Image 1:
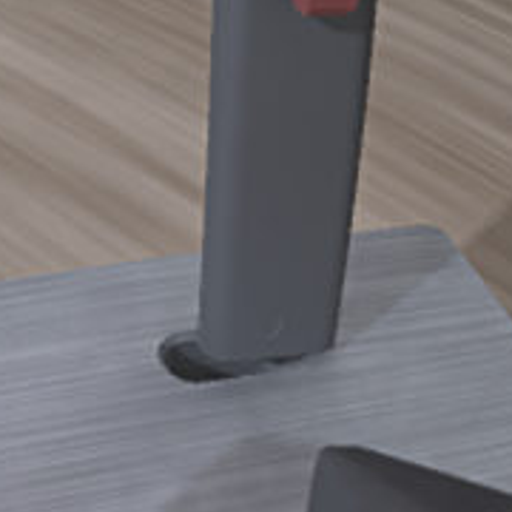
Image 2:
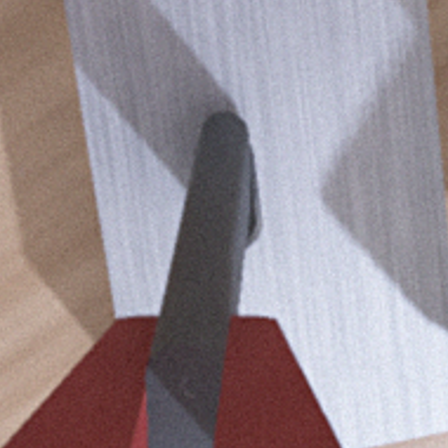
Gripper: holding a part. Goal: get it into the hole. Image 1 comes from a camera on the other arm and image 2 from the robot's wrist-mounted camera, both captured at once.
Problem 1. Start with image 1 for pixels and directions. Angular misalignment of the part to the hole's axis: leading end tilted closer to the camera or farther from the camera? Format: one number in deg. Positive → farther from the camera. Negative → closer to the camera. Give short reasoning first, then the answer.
If it were straight, the part would be seen about 48° from end-on
It's seen about 56° from end-on
Its back end leans 56 - 48 = 8° farther from the camera, so its leading end points closer to the camera
Answer: -8
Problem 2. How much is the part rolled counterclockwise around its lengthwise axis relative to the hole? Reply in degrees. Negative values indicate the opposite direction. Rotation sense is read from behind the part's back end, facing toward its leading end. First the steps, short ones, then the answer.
Across its leading end, its midline runs from (198, 346) to (333, 334)
Matched to the hole, that would run from (201, 351) to (330, 330)
So it's rolled about 6° clockwise
Answer: -6
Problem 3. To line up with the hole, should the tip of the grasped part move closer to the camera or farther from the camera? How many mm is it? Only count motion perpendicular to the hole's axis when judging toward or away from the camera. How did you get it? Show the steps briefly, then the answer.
Image 1: leading end at (267, 340), hole at (235, 350)
Image 2: leading end at (225, 168), hole at (228, 192)
Let g be the gap along the axis, d the offset away from image 1's camera, and s the offset to the right in image 1
s ≈ 4.1 mm
In image 1 it looks 2.2 mm out along the axis: 0.73 g + 0.68 d - 0.01 s = 2.2
In image 2 it looks -3.8 mm out along the axis: 0.42 g - 0.52 d - 0.75 s = -3.8
Solving: g = 1.0 mm, d = 2.2 mm
Answer: 2.2 mm closer
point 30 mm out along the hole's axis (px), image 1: (267, 171)
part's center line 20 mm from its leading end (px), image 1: (279, 212)
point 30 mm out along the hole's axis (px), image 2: (248, 279)
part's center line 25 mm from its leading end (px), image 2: (213, 241)
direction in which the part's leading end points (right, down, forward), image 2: [0.00, -0.22, 0.97]
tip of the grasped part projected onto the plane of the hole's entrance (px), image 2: (224, 166)
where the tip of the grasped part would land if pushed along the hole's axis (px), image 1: (266, 345)
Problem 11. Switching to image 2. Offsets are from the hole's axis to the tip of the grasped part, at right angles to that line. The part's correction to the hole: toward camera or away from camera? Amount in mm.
Away from camera, 4.6 mm.
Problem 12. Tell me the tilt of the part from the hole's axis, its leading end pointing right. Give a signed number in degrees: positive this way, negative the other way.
10
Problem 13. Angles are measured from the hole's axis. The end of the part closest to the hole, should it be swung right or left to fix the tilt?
It should be swung left.
